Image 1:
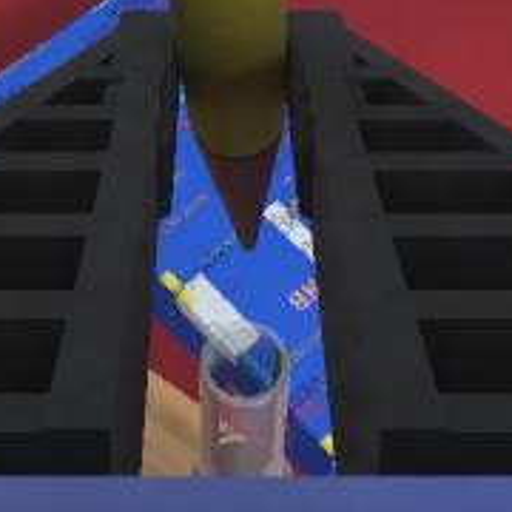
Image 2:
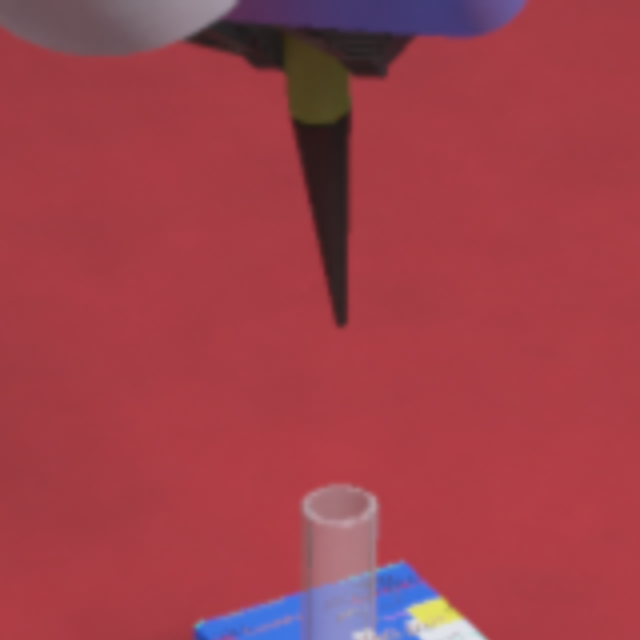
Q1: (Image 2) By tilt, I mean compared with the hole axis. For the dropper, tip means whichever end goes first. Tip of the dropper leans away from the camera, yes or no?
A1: Yes
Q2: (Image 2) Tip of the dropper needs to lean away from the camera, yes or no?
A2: No
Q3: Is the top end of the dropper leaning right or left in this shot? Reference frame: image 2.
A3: Left.
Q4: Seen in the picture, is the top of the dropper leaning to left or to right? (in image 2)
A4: left
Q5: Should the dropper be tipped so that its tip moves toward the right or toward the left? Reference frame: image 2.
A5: Its tip should move toward the left.
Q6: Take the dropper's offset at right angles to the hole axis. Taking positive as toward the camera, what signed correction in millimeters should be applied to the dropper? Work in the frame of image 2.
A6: +1 mm
